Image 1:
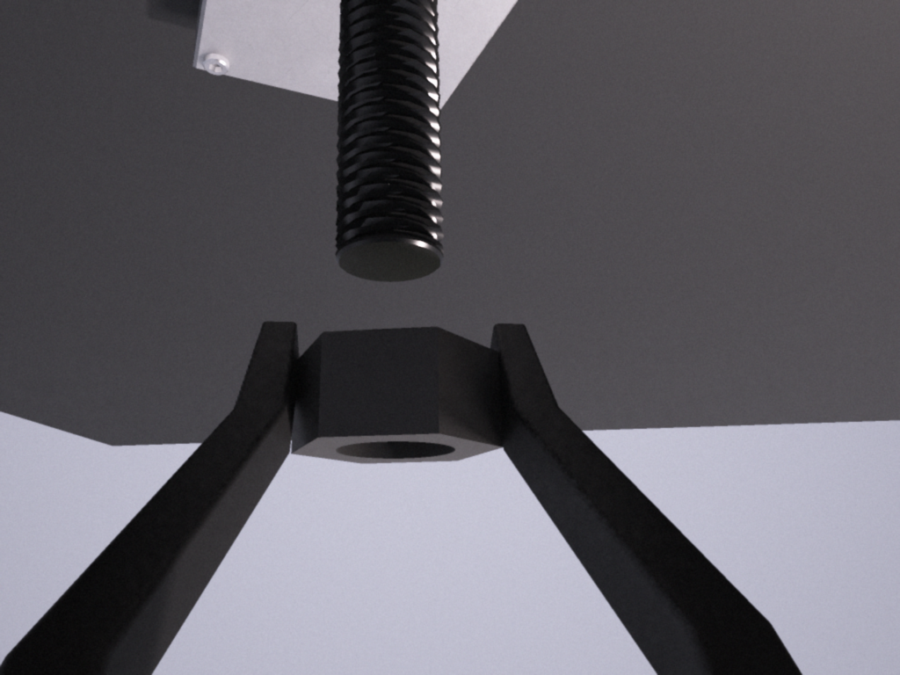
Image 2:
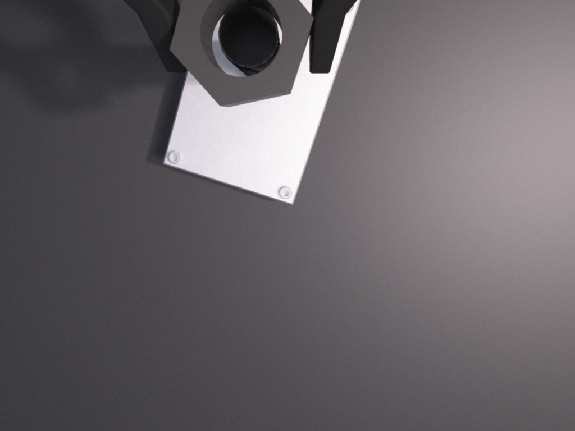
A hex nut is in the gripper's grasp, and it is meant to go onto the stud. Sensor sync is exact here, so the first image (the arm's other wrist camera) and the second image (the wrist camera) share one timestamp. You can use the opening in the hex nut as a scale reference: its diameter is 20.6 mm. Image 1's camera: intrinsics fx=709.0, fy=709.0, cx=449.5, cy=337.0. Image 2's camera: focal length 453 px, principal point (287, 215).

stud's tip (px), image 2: (248, 35)
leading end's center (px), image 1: (396, 355)
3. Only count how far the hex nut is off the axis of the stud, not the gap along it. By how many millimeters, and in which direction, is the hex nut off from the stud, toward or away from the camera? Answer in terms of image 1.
5.0 mm away from the camera
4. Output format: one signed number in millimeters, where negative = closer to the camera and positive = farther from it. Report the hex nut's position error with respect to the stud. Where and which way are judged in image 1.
5.0
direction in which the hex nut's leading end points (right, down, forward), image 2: [0.02, -0.22, 0.98]
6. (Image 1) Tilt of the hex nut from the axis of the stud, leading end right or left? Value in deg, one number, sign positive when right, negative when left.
+1
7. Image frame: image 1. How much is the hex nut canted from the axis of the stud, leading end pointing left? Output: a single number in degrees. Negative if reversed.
-1
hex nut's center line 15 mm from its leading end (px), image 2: (241, 35)
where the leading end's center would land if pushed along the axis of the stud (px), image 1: (395, 273)
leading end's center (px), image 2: (247, 44)
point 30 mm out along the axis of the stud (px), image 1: (390, 429)
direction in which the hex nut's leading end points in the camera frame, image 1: [-0.02, -0.95, 0.30]
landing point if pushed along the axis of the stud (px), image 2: (252, 51)
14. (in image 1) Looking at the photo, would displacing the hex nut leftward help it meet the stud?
Yes
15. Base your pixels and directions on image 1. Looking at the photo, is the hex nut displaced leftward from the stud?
No
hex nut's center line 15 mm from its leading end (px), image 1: (395, 439)
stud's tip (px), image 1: (390, 263)
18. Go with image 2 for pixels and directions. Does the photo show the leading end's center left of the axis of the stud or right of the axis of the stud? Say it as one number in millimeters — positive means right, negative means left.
+1.2
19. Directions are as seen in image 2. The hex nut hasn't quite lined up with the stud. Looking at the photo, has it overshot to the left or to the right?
It has overshot to the right.
